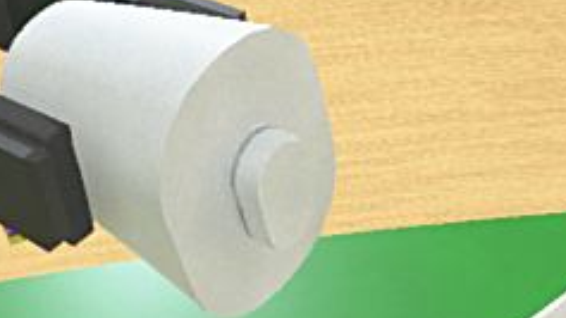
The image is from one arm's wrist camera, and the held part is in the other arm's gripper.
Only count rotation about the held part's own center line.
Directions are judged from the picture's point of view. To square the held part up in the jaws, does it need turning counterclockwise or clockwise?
Clockwise
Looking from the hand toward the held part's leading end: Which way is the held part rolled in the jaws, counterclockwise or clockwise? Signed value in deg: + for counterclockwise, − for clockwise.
-11
